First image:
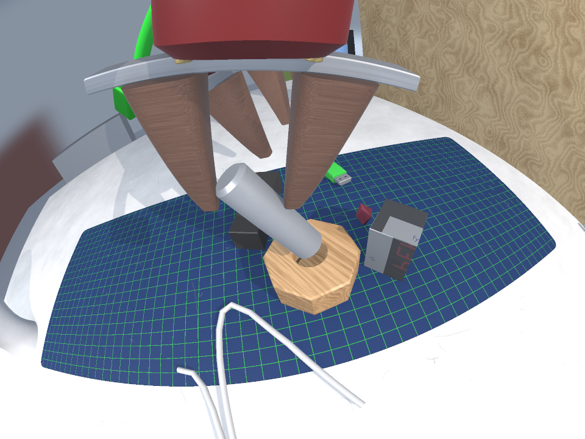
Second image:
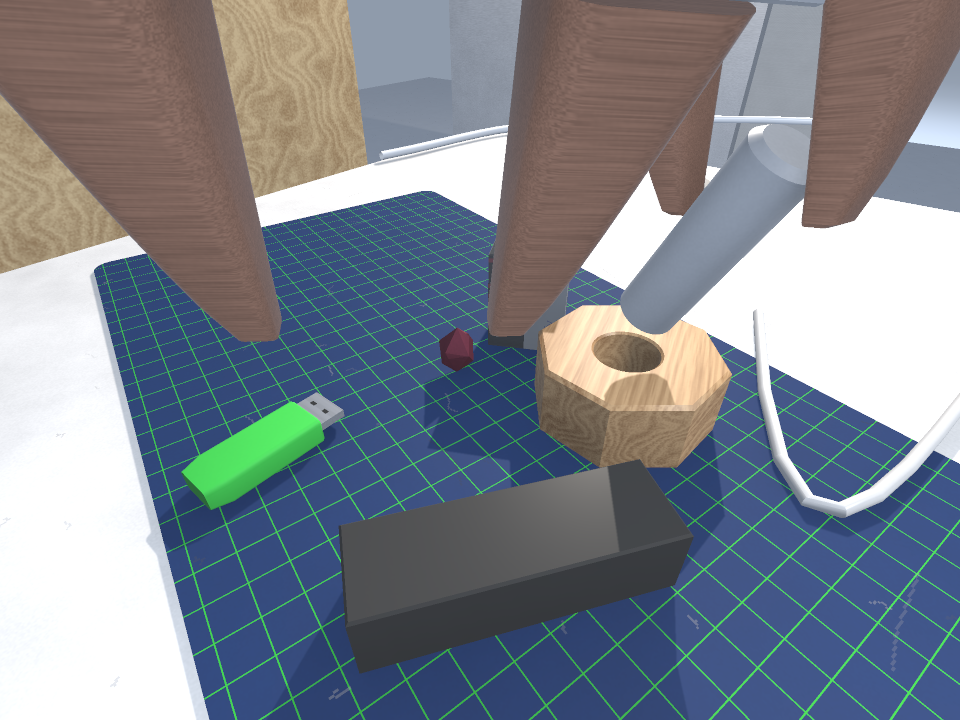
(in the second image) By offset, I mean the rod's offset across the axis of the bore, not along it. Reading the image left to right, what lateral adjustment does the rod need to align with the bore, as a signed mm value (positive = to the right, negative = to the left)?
-3 mm
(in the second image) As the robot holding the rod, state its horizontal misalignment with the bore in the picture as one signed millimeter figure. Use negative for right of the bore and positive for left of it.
-3 mm
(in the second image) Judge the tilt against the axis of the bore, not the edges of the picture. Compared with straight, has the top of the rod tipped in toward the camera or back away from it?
It has tipped 18 degrees in toward the camera.
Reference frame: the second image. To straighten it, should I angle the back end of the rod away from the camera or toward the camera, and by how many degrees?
Away from the camera, 18 degrees
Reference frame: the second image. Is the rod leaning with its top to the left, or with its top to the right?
Top to the right
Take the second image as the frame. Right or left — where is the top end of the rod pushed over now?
It is pushed over to the right.
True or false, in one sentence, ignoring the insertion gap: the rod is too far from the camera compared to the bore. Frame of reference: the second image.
True, it is too far from the camera.
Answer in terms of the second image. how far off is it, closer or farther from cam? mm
farther, 4 mm
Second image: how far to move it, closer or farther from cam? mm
closer, 4 mm
